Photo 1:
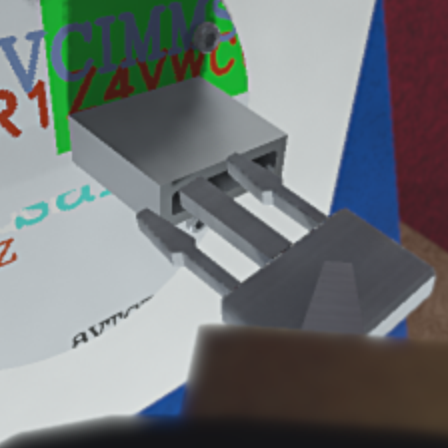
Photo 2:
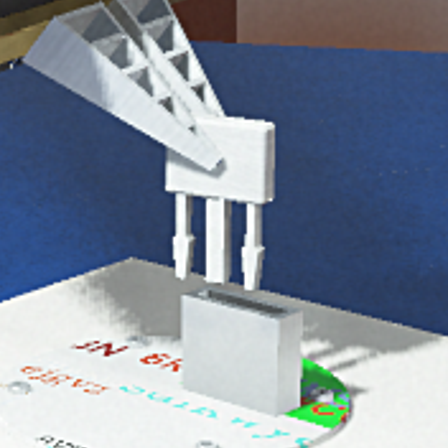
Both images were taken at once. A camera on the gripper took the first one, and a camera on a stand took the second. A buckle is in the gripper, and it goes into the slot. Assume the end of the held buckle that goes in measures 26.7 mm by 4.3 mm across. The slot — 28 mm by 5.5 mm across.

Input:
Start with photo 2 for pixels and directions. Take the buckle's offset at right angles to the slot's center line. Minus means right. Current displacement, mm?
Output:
6.8 mm
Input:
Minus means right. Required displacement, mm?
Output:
-6.8 mm
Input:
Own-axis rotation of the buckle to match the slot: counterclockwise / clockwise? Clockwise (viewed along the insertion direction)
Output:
Clockwise
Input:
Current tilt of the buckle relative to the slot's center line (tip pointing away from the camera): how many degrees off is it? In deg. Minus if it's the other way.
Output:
0
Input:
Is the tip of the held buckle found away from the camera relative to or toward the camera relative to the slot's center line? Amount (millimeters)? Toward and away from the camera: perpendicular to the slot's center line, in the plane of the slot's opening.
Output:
Away, 10.6 mm
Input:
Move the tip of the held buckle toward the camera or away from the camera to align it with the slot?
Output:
Toward
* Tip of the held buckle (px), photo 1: [189, 189]
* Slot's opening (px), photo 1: [227, 181]
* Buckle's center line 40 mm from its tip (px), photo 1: [349, 310]
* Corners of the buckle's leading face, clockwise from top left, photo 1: [135, 214], [236, 151], [238, 168], [139, 231]
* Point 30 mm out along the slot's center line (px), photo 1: [336, 260]
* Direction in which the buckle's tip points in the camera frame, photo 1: [-0.74, -0.57, 0.36]
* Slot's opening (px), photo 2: [241, 302]
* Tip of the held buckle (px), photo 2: [217, 281]
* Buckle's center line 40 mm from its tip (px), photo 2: [220, 141]
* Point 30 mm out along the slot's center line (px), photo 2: [244, 196]
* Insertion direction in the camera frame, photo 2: [0.02, 0.94, 0.34]
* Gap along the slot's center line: 2.5 mm
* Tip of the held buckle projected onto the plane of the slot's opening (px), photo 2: [217, 290]
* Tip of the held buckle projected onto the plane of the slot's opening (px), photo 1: [180, 183]
